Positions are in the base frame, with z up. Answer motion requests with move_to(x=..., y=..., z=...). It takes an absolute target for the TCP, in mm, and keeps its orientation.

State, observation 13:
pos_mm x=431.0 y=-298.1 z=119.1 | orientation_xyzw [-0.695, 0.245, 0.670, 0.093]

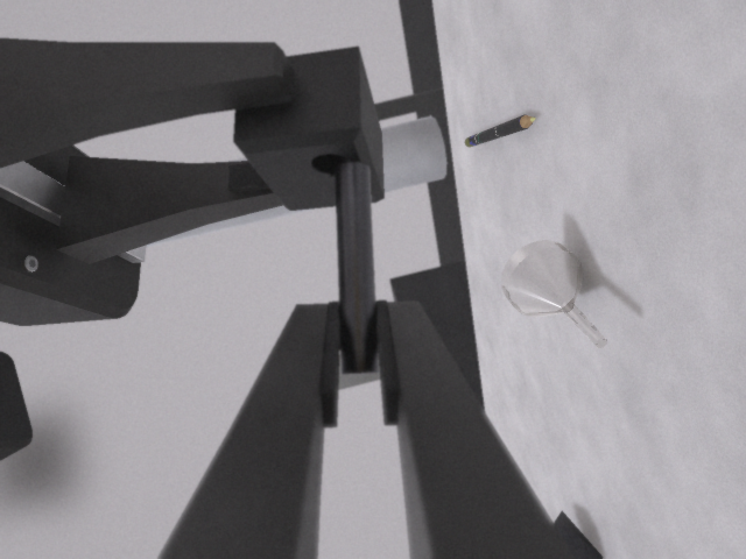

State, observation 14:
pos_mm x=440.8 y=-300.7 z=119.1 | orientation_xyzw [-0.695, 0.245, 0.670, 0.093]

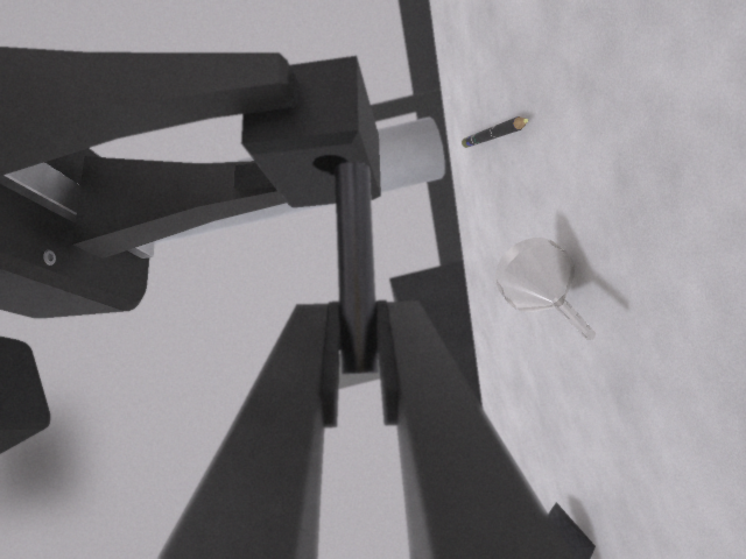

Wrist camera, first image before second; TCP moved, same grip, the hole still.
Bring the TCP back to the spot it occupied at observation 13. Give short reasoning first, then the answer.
Now at x=440.8 y=-300.7 z=119.1
Move by x=-9.8 y=2.6 z=0.0
x: 440.8 - 9.8 = 431.0
y: -300.7 + 2.6 = -298.1
z: 119.1 + 0.0 = 119.1
Answer: move_to(x=431.0, y=-298.1, z=119.1)
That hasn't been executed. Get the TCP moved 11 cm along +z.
move_to(x=440.8, y=-300.7, z=229.1)
